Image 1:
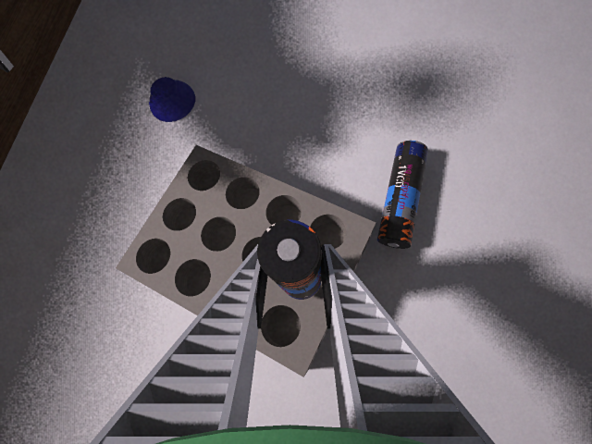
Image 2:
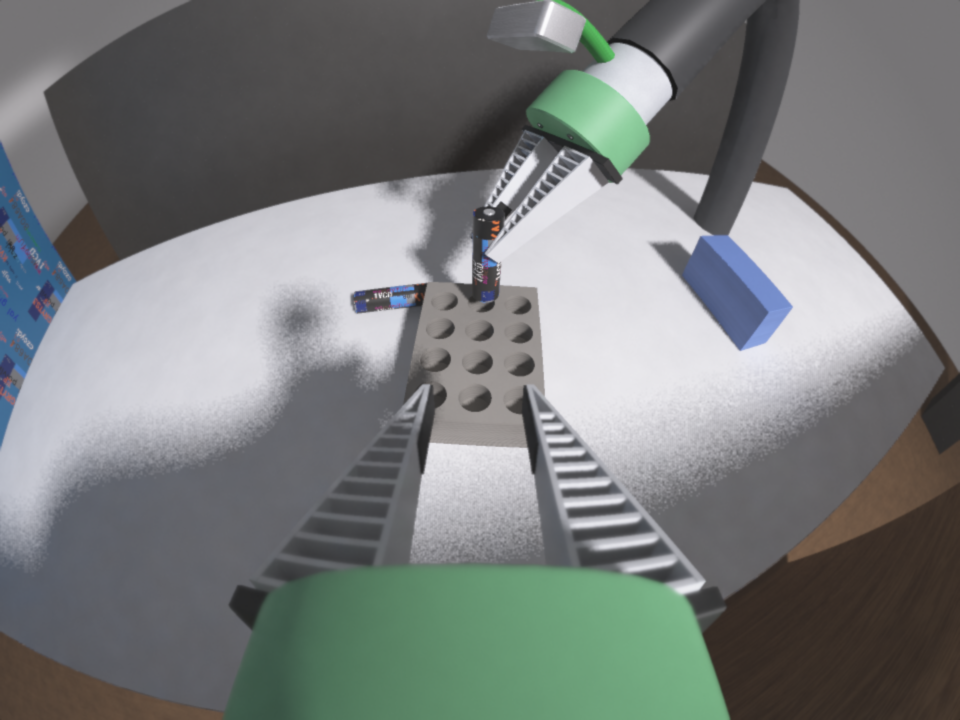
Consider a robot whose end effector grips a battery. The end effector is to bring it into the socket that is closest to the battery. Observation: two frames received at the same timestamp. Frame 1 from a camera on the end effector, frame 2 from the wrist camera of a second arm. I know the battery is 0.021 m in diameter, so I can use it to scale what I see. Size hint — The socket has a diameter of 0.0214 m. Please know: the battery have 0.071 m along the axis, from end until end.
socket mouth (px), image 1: (305, 277)
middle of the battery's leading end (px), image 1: (301, 279)
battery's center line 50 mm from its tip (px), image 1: (293, 261)
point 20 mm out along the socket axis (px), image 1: (301, 270)
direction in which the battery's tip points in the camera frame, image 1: [0.07, 0.30, 0.95]
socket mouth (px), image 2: (481, 302)
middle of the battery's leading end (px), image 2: (485, 293)
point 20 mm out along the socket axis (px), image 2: (482, 283)
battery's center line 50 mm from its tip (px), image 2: (487, 238)
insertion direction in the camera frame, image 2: [-0.02, 0.60, 0.80]
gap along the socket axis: 10 mm
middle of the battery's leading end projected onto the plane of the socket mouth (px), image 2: (485, 302)
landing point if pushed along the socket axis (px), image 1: (302, 281)

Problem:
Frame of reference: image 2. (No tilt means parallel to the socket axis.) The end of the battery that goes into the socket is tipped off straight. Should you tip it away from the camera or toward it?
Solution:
away

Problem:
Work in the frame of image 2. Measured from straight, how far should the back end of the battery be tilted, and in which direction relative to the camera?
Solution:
2°, toward the camera

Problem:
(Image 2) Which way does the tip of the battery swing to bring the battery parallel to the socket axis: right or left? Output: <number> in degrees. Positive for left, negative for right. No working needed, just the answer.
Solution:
0

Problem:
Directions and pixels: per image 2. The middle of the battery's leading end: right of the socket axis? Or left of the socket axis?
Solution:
right

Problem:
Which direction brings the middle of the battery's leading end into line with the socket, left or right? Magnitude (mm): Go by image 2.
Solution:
left, 3 mm
